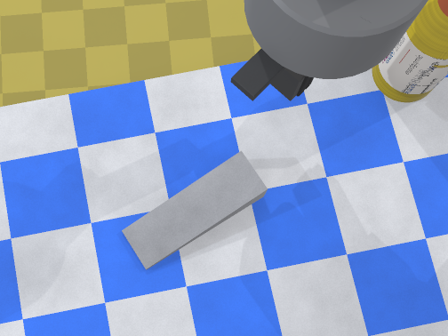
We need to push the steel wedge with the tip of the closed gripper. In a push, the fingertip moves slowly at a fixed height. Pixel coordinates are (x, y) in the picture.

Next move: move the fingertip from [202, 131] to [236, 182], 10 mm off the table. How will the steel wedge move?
It slides, and turns clockwise by about 25° (seen from above).
